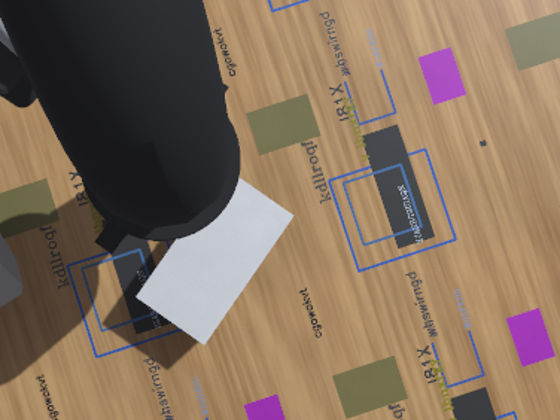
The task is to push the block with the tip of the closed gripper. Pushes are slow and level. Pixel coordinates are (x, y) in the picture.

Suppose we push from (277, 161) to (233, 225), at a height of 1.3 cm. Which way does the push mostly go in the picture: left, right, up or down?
down

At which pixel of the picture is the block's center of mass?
(214, 254)

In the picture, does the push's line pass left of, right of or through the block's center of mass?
Through it

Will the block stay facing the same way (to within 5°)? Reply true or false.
true
